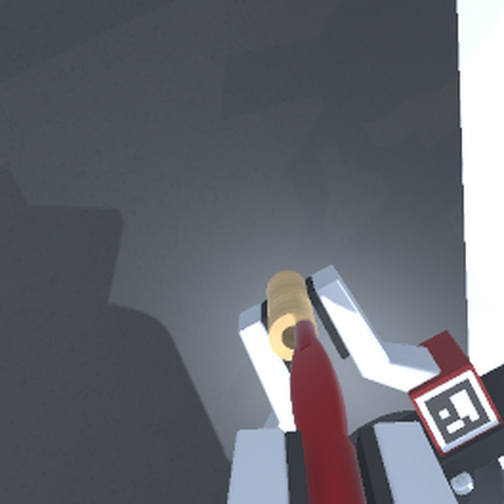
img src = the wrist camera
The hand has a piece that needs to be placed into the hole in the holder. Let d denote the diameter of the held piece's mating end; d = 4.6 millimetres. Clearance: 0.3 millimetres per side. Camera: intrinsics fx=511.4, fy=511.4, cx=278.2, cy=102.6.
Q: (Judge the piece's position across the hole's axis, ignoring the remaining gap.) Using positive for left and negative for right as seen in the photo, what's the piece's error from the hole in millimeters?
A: -2.5 mm
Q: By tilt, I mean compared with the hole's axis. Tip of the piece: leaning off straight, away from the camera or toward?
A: Away
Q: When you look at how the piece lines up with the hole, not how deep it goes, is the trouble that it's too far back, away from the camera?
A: No
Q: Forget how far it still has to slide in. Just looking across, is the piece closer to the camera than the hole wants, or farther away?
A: closer
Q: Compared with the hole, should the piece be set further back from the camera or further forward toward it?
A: Further back
